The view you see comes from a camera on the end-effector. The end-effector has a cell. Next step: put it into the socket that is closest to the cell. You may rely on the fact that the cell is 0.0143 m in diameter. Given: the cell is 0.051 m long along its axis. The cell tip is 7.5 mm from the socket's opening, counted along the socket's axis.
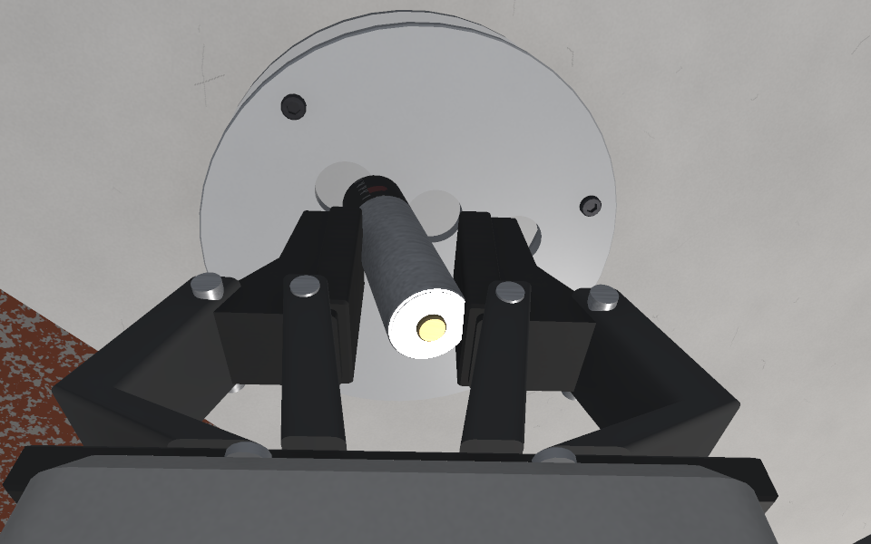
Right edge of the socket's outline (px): [375, 188]
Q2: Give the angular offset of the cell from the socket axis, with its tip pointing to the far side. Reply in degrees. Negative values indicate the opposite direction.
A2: -0.4
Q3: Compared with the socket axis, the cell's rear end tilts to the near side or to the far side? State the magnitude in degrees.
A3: Far side, 0.4°
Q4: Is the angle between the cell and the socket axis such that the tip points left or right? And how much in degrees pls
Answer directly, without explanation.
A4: Left, 7.7°
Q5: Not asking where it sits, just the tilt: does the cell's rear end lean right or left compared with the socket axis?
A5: Right
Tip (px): [372, 203]
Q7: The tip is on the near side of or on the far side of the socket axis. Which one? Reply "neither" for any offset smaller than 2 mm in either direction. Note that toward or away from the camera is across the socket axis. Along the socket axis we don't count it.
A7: neither
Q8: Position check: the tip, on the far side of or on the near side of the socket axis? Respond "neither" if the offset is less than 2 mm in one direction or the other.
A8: neither
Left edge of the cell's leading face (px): [342, 207]
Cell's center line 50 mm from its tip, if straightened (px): [389, 329]
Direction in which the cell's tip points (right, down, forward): [-0.28, -0.50, 0.82]
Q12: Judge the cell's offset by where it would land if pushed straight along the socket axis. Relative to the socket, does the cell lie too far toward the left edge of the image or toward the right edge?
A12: It lies too far toward the right edge.
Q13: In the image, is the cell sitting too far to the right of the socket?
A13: Yes
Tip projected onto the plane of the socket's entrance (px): [371, 190]
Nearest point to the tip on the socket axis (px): [346, 203]
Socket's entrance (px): [345, 190]
